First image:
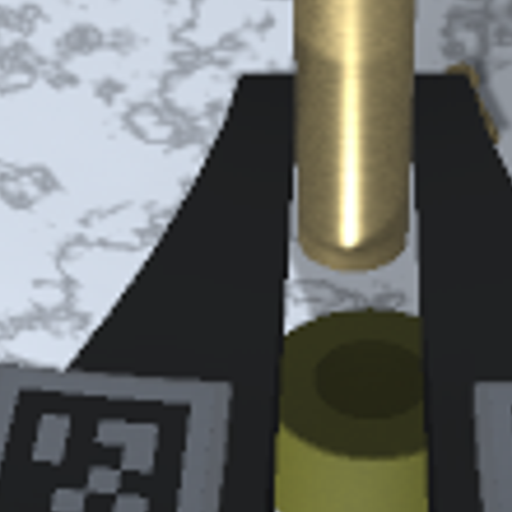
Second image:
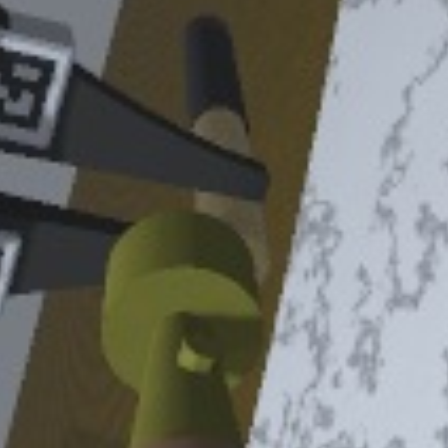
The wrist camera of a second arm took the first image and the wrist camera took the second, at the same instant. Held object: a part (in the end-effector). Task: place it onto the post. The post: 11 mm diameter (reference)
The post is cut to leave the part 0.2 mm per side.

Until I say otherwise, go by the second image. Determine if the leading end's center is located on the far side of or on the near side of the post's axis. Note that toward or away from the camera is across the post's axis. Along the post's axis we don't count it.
near side
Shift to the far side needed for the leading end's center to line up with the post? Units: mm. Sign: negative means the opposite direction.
5.4
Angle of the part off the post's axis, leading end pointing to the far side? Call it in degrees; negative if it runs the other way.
-1
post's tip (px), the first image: [353, 242]
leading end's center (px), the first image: [371, 378]
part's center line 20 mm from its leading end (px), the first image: [364, 490]
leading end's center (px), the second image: [181, 275]
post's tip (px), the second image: [236, 267]
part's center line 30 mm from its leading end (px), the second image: [185, 399]
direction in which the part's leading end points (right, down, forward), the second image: [0.00, -0.32, 0.95]
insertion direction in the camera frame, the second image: [0.00, -0.30, 0.96]
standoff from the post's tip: 10.6 mm
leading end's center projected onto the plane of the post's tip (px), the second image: [180, 241]
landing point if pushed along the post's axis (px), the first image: [373, 306]
